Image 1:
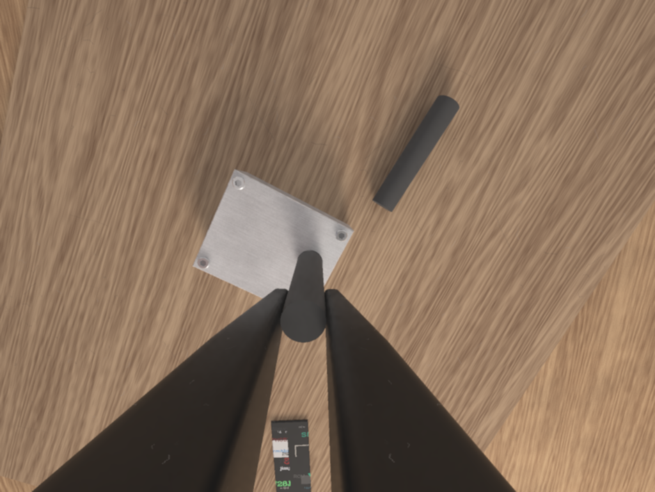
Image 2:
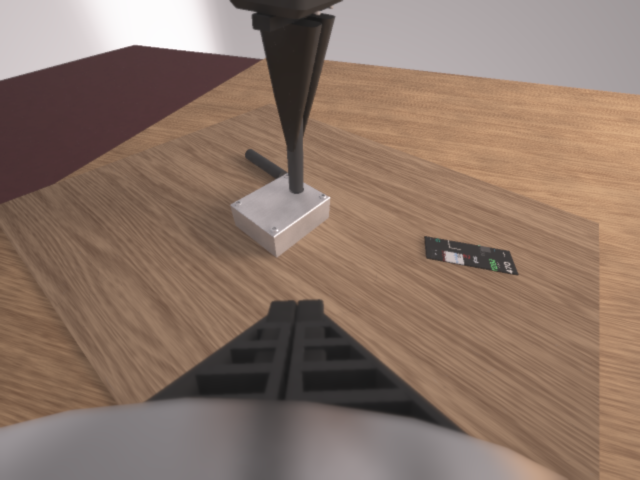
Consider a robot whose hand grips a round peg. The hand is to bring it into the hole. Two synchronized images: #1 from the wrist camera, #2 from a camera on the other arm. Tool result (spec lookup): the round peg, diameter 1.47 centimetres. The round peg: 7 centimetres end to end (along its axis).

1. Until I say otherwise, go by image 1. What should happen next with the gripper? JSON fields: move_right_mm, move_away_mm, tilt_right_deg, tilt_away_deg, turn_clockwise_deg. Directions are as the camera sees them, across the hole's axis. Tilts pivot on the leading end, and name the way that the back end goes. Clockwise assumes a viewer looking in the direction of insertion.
{"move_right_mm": 0.0, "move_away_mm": 0.1, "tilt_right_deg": 0, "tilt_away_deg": 0, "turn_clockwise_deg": 0}
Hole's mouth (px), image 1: (309, 262)
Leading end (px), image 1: (309, 263)
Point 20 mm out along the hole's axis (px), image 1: (308, 273)
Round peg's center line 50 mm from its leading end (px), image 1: (306, 297)
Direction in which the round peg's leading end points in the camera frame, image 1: [-0.02, -0.21, 0.98]
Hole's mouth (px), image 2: (296, 189)
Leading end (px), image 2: (296, 187)
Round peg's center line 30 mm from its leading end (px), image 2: (295, 161)
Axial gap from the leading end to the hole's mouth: 2.1 mm
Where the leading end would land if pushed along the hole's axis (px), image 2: (296, 189)
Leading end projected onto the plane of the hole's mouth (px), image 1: (309, 262)
